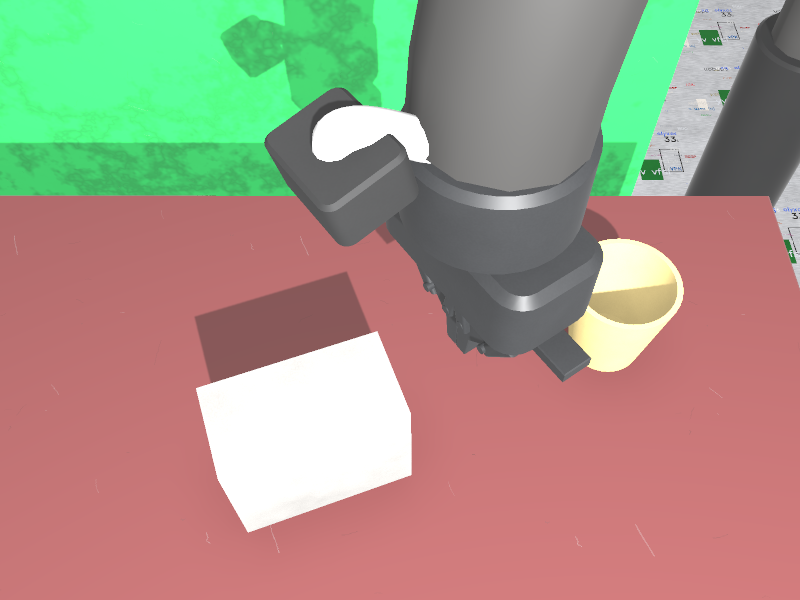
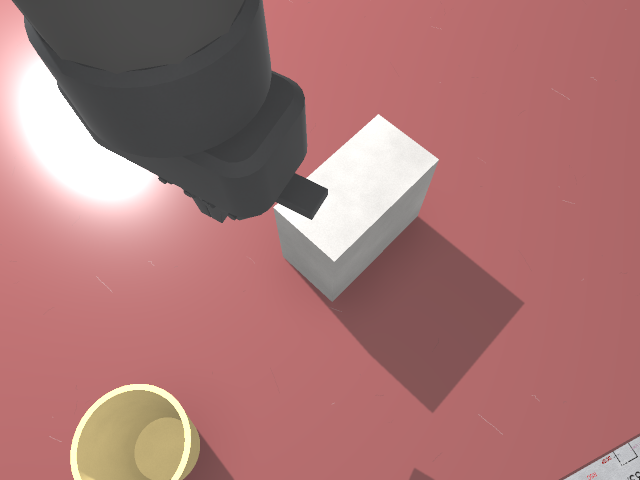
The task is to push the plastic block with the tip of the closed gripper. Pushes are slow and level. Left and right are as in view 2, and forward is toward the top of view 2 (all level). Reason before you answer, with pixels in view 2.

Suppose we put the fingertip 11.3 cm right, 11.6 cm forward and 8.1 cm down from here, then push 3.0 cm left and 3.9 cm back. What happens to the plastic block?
Center of mass: (354, 212)
Path: (400, 117) to (363, 160)
Looking along the push, its line passes 1.5 cm right of the center of mass.
Pushing on the right turns it counterclockwise.
Answer: It slides, and turns counterclockwise by about 15° (seen from above).
